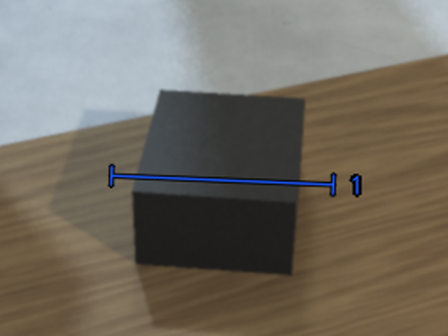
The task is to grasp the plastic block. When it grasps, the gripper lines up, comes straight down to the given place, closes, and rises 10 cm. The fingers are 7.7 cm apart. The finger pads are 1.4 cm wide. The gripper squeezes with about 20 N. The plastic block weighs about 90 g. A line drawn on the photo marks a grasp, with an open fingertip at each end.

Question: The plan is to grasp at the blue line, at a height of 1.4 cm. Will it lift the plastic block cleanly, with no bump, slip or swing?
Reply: Yes
